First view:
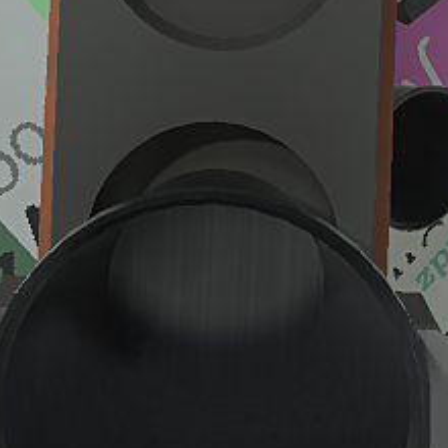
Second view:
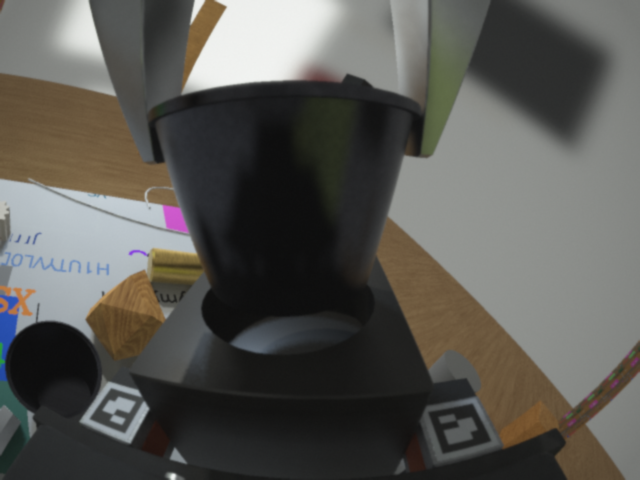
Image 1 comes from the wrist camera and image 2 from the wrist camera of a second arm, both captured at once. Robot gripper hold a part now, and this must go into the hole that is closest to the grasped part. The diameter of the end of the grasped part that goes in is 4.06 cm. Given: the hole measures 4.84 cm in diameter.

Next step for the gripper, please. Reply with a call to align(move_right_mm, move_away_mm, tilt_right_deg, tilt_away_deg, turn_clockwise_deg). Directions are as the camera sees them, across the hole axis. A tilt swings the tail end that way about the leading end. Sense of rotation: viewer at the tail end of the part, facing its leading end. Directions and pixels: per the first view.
align(-1.2, -2.3, 0, 0, 0)
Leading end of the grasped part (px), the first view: (216, 281)
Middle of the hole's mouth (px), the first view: (212, 248)
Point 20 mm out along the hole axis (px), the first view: (207, 297)
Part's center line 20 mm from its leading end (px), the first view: (211, 339)
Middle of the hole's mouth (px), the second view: (287, 295)
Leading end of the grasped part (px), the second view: (289, 271)
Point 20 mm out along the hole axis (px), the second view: (283, 226)
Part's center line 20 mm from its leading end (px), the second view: (285, 194)
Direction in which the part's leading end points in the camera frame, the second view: [0.00, 0.94, 0.34]
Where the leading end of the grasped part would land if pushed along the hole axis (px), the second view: (290, 299)
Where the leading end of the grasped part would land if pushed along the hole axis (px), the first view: (217, 261)
